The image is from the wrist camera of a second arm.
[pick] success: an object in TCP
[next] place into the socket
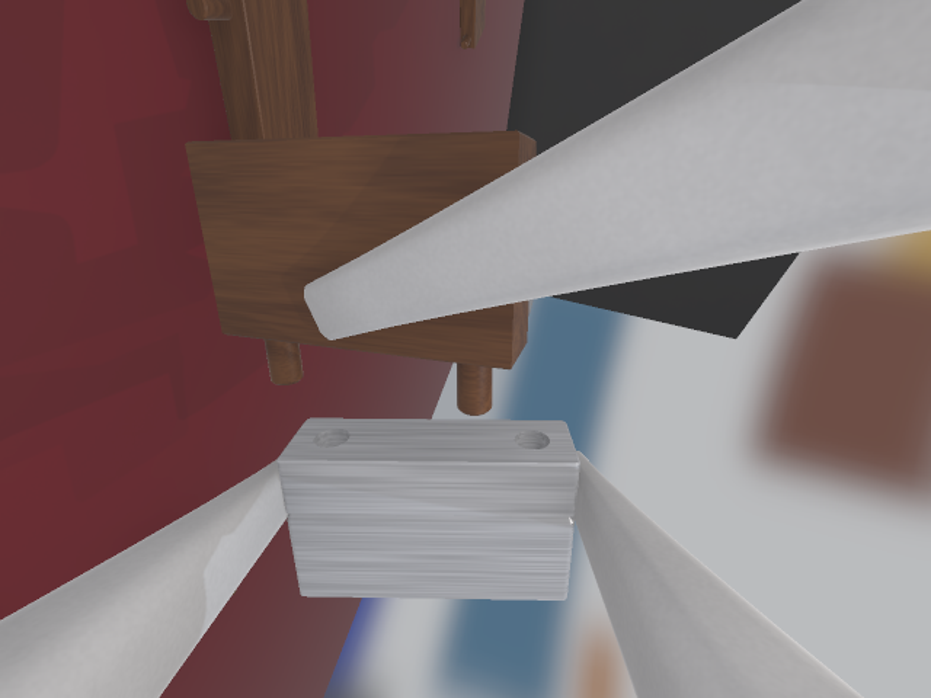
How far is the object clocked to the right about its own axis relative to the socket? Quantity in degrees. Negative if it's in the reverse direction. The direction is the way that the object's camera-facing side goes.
-17

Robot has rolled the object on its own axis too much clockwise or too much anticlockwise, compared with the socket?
clockwise

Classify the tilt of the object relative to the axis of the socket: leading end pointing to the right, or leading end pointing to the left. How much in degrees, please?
0 deg

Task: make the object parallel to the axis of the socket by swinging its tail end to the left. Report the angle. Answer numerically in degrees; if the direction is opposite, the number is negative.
0
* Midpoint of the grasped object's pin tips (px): [374, 393]
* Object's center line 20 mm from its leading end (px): [367, 297]
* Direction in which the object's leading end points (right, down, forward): [0.00, 0.94, 0.33]
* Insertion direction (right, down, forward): [0.00, 0.94, 0.34]
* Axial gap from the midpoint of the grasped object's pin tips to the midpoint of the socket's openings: 11 mm
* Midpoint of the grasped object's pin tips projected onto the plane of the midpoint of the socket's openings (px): [378, 438]
